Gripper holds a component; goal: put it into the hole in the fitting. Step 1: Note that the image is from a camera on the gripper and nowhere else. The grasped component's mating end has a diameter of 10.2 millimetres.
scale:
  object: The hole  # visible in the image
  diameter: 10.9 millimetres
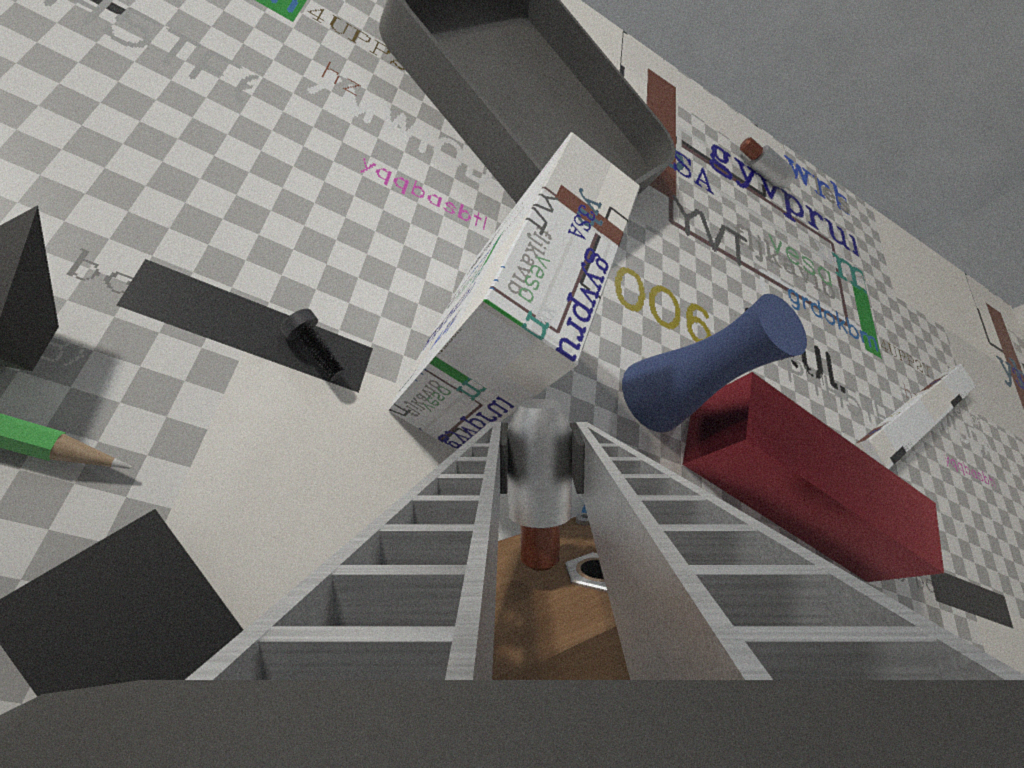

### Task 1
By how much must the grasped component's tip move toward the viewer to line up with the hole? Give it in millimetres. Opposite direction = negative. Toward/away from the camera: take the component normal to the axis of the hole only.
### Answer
-8.5
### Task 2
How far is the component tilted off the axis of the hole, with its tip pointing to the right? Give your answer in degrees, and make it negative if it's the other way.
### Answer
+0.5
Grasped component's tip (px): (540, 563)
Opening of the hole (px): (600, 569)
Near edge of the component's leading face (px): (539, 570)
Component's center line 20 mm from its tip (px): (539, 492)
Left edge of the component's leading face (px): (526, 563)
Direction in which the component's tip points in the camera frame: [0.01, 0.98, 0.19]
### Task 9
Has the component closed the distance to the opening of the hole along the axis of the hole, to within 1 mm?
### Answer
No
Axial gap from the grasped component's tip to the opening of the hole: 5.3 mm
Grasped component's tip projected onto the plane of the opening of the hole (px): (540, 582)
